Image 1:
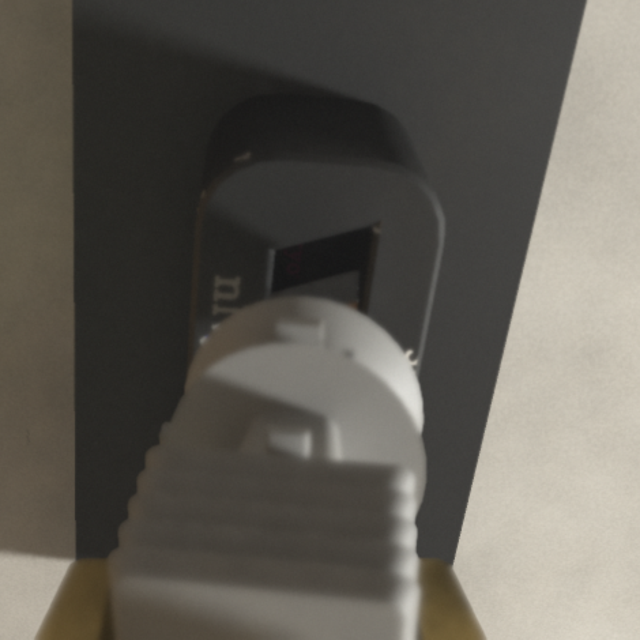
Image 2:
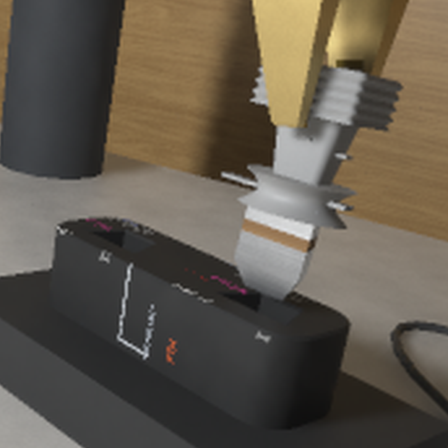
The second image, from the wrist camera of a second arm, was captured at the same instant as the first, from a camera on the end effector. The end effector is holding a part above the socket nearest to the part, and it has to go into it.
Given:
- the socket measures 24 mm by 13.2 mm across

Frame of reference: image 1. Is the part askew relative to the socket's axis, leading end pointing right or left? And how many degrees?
Right, 7°

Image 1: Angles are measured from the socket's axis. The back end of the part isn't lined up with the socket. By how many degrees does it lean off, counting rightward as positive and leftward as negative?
-7°

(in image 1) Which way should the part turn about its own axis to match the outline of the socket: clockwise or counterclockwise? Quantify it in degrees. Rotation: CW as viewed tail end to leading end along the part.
Clockwise, 5°

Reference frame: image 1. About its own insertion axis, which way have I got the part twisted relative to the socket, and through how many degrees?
Counterclockwise, through 5 degrees.

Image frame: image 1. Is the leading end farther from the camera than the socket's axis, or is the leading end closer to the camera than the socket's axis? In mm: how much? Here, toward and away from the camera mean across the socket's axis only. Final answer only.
Closer, 0.1 mm

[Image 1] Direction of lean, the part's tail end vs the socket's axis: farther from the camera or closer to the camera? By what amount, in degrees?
Closer, 1°

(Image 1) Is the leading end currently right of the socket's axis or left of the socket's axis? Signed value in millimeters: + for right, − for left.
-0.4
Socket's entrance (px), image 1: (316, 300)
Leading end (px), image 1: (315, 312)
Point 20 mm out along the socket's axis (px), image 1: (326, 383)
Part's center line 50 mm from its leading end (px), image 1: (276, 600)
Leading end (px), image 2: (269, 292)
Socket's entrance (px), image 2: (266, 303)
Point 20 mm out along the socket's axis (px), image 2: (280, 236)
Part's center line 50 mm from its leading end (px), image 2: (319, 114)
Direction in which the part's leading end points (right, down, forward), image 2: [-0.20, 0.94, 0.26]
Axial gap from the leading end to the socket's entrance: 3.4 mm
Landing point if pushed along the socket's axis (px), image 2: (267, 303)
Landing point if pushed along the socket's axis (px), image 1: (314, 300)

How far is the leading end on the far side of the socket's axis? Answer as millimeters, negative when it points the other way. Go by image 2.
0.3

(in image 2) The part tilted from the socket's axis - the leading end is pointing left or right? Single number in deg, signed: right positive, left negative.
-4
